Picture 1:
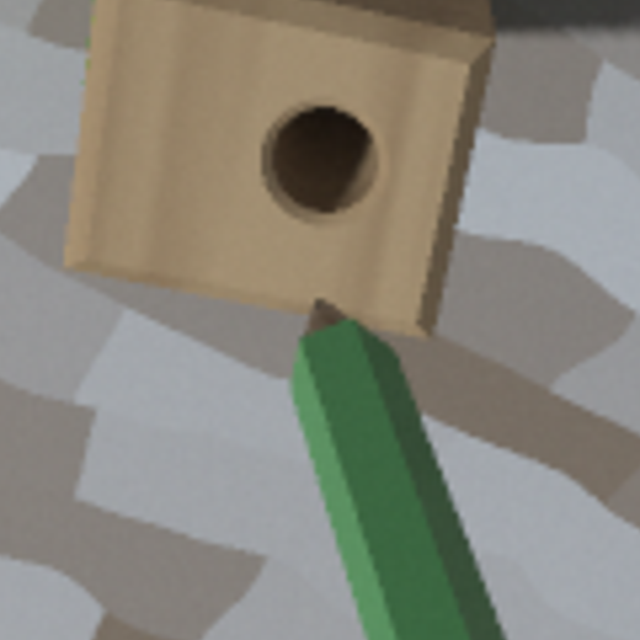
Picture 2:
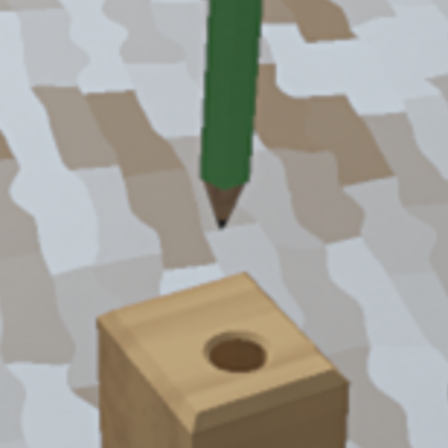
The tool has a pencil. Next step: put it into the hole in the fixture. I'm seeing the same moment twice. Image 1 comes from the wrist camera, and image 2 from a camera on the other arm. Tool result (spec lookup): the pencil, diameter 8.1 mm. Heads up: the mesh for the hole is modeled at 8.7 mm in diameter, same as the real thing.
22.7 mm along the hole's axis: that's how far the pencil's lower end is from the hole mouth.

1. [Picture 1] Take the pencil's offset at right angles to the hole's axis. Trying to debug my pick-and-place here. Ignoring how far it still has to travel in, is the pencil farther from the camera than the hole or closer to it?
Farther

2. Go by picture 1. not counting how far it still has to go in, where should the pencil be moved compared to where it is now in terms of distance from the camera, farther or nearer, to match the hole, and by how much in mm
nearer, 3.0 mm

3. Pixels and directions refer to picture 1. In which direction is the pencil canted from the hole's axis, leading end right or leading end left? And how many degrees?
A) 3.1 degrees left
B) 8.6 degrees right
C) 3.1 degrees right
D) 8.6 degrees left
D

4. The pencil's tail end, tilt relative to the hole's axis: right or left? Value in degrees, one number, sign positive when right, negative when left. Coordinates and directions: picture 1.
8.6

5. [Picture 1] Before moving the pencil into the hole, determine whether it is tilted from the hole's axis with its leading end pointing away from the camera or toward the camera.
Toward

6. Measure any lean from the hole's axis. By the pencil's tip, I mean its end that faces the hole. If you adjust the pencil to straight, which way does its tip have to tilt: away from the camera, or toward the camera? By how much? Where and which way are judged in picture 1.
Away from the camera, 3.9 degrees

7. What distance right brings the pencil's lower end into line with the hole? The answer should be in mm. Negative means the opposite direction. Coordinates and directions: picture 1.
0.4
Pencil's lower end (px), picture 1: (319, 303)
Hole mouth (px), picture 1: (325, 164)
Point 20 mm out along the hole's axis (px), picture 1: (325, 251)
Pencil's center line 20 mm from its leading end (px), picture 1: (363, 430)
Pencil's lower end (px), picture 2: (221, 228)
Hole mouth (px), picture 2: (238, 351)
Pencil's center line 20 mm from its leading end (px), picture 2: (228, 119)
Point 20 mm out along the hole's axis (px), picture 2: (240, 238)
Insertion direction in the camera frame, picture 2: [-0.04, 0.85, 0.53]
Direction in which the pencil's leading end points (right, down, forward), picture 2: [-0.09, 0.75, 0.65]
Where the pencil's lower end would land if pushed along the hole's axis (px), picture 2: (220, 357)
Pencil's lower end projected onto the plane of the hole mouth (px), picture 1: (319, 200)

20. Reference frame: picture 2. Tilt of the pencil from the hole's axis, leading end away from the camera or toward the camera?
Away

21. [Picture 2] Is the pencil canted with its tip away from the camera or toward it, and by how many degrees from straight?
Tip away from the camera, 9.2°
